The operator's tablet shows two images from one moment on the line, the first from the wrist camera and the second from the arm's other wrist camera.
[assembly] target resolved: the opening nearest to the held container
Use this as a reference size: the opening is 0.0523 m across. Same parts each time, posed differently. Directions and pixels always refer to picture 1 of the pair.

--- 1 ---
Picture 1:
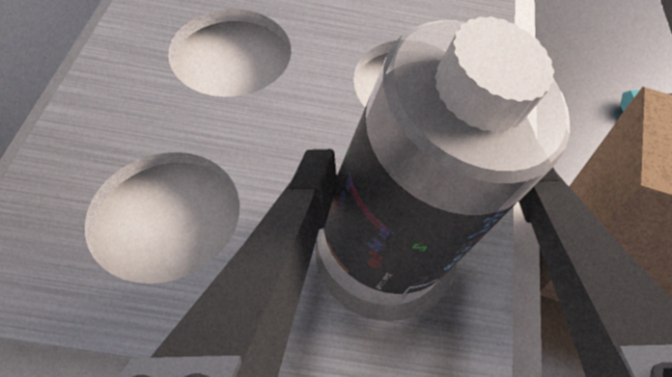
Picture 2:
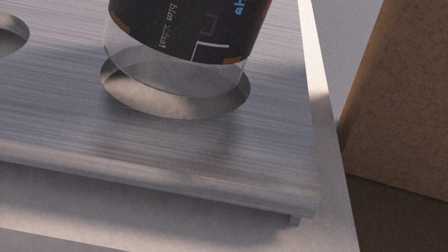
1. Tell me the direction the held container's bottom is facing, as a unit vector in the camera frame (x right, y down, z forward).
[-0.30, 0.54, 0.78]

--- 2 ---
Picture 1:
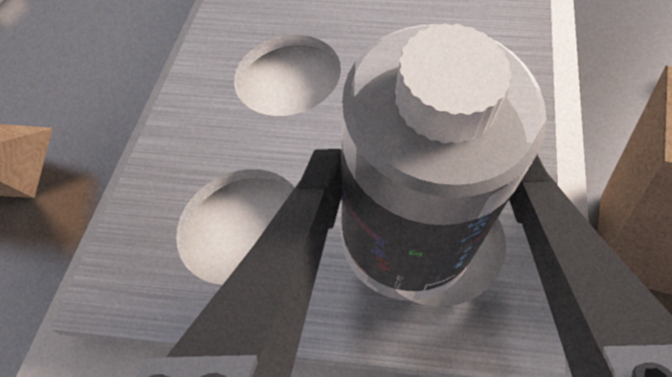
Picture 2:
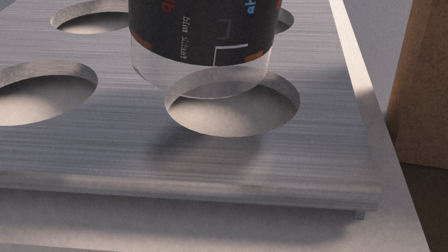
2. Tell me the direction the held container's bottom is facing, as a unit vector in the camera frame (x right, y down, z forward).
[-0.10, 0.51, 0.86]
